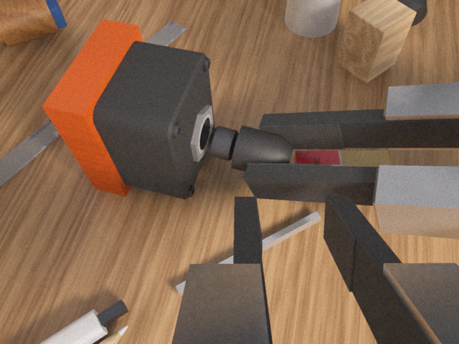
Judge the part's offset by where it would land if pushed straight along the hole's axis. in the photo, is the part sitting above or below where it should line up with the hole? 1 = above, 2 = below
2
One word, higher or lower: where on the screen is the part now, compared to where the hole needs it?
lower
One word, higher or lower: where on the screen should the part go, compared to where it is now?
higher
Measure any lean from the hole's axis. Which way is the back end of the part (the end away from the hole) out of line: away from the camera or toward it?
Away from the camera
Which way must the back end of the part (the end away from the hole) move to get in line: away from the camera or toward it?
Toward it
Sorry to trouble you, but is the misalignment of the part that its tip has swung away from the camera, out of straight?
No
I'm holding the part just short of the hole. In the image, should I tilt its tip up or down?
Down
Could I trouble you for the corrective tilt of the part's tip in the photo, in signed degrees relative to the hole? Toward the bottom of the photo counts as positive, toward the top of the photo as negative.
+2°
